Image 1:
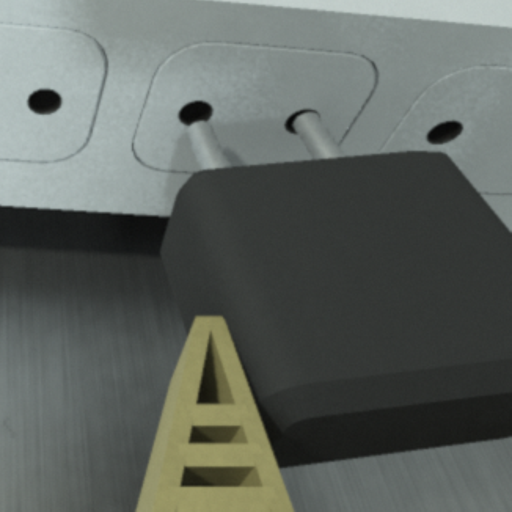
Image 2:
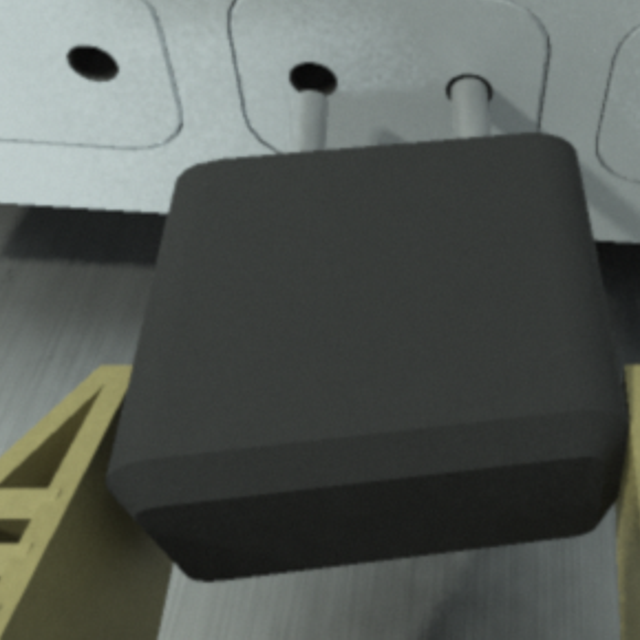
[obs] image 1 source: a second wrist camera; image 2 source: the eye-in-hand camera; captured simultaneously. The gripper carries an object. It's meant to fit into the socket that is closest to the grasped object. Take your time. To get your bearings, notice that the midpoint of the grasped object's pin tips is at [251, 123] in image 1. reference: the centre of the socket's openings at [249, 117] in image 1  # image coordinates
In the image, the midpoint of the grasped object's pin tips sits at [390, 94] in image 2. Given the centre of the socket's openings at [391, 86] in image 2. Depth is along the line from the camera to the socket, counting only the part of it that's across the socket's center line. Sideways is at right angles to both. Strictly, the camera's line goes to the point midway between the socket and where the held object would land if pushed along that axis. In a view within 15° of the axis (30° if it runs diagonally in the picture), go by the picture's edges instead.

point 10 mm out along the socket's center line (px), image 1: [266, 159]
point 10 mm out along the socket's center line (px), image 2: [380, 145]
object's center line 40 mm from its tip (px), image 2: [387, 409]
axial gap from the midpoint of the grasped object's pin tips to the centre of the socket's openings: 1.4 mm
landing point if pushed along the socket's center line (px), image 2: [391, 86]
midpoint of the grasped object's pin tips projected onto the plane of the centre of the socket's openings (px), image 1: [249, 118]

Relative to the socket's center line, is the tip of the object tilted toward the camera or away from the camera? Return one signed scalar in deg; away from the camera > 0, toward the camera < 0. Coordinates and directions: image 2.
0

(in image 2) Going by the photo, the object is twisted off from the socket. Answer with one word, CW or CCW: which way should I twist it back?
CW

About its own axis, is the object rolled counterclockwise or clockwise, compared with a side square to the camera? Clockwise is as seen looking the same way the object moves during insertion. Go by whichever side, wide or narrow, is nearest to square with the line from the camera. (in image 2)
counterclockwise

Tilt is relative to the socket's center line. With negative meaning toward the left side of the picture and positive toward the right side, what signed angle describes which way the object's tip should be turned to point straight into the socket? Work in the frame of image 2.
+7°

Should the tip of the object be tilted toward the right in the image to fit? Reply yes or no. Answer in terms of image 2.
yes

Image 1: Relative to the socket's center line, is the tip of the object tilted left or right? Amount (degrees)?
left, 5°

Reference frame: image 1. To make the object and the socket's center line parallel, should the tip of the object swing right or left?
right
